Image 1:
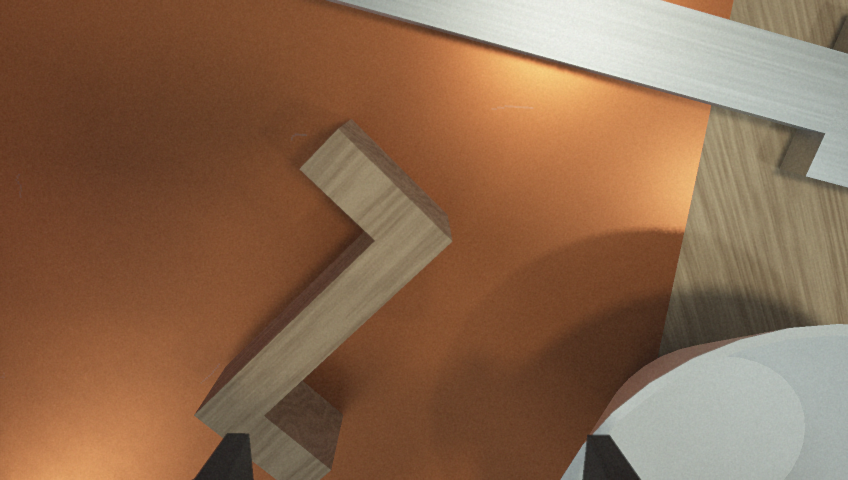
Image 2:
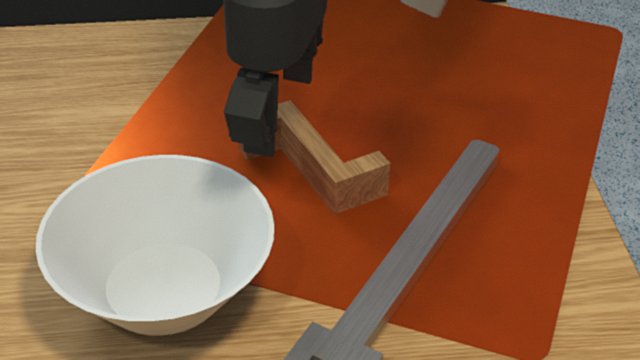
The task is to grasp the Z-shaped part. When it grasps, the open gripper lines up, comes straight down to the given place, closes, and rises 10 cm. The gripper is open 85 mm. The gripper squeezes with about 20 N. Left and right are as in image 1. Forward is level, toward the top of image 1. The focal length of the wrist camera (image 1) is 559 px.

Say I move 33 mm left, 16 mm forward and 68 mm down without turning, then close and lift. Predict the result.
It's held firmly, and lifts cleanly.

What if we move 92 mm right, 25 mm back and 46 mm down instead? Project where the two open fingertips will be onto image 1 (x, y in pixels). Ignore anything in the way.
(560, 437) and (802, 437)

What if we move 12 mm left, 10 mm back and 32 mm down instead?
(246, 427) and (514, 428)
